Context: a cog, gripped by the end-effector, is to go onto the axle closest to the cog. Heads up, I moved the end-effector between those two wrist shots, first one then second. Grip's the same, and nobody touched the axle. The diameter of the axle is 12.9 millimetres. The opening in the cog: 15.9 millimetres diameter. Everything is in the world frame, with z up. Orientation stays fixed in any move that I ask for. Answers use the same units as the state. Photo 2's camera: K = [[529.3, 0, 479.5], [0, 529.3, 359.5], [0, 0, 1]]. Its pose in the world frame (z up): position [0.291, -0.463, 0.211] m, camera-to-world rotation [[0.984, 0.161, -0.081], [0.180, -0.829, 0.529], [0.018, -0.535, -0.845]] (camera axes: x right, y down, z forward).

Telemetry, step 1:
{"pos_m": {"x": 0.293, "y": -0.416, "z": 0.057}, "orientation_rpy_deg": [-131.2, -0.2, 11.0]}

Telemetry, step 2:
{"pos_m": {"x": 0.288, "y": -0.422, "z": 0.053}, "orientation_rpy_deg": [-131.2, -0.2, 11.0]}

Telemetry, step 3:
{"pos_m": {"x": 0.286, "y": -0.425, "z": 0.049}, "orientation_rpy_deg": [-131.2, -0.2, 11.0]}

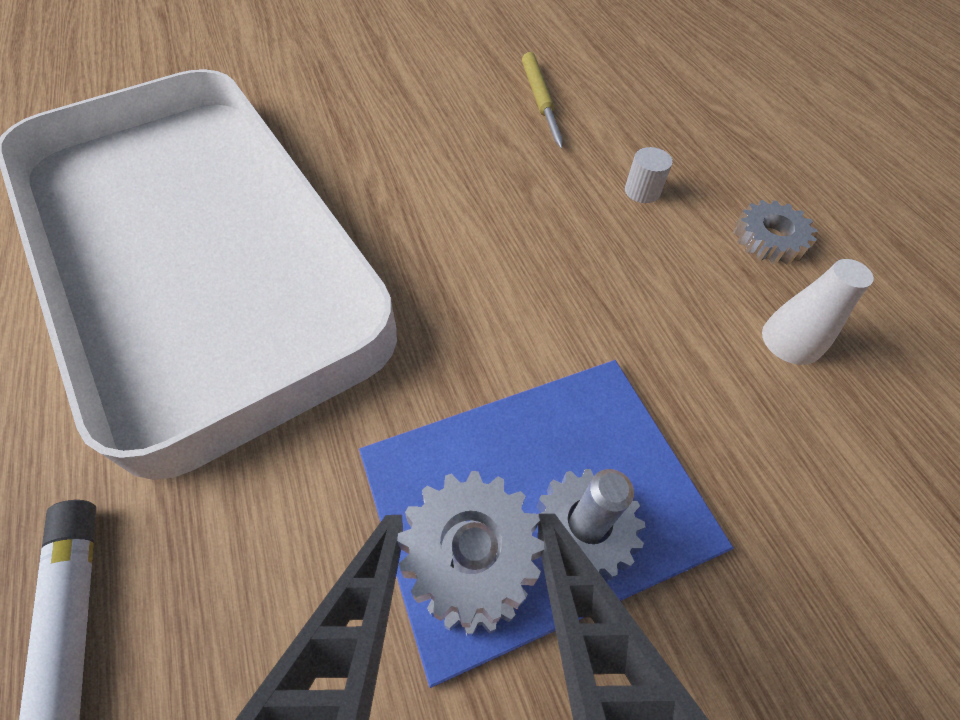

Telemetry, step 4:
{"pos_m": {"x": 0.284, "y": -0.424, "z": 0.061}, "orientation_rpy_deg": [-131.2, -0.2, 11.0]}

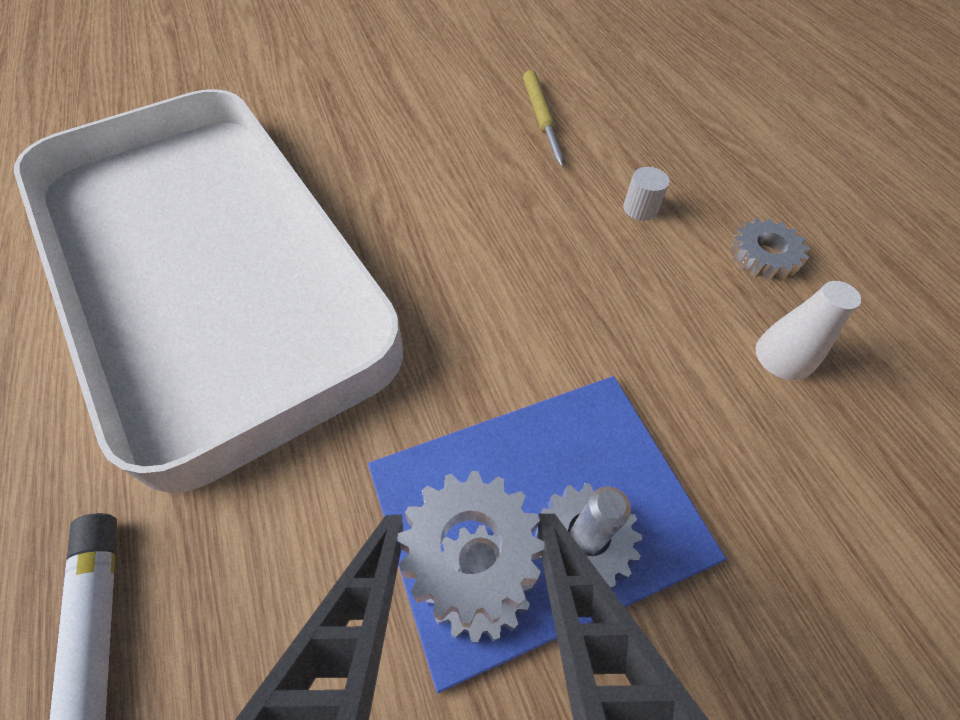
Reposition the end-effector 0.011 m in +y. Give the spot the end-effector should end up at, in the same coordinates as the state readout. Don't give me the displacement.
{"x": 0.284, "y": -0.413, "z": 0.061}
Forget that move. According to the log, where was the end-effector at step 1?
{"x": 0.293, "y": -0.416, "z": 0.057}
